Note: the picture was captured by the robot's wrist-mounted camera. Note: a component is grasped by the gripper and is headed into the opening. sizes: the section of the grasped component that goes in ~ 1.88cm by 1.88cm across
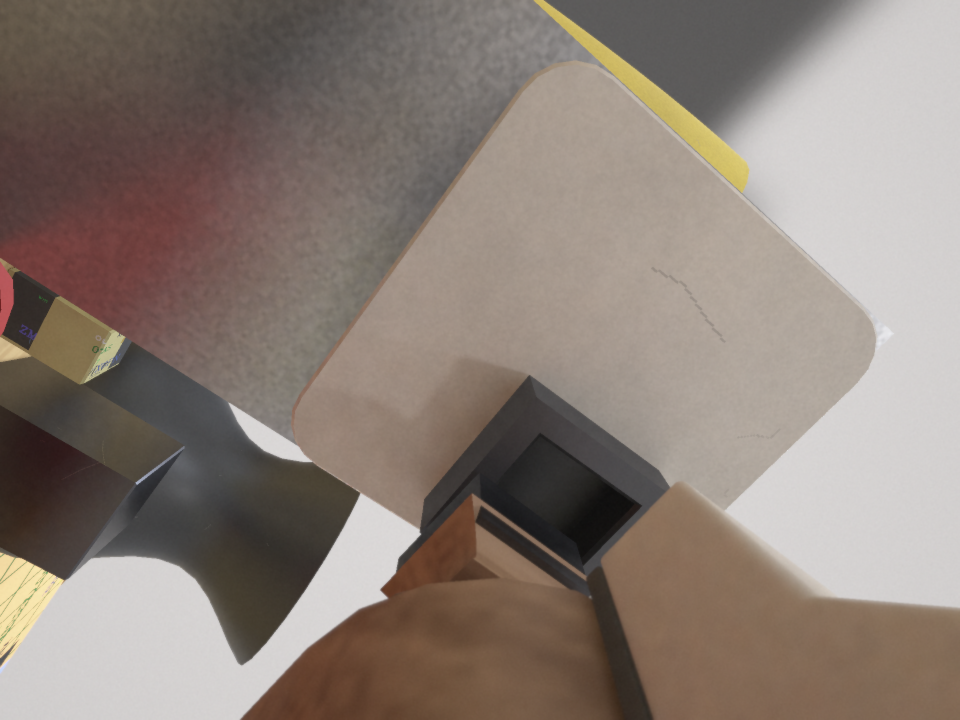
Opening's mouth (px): (548, 517)
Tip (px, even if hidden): (487, 546)
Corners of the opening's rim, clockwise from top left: (540, 438), (636, 506), (556, 588), (461, 527)
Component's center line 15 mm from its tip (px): (490, 623)
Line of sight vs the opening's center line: 35°
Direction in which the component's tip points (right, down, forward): [-0.02, -0.31, 0.95]
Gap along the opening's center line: 4.2 mm
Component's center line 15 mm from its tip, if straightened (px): (490, 623)
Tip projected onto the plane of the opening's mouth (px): (486, 529)
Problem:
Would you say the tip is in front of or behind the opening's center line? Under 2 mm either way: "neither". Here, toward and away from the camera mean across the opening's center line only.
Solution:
neither
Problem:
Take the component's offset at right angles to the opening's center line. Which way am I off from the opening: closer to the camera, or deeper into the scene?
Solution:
Deeper into the scene.
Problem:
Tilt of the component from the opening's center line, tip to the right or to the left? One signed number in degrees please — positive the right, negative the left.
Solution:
0
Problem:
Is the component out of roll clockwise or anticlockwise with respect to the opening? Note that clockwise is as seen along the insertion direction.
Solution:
Clockwise
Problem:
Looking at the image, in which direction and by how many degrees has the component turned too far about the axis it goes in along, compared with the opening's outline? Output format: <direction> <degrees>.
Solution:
clockwise 3
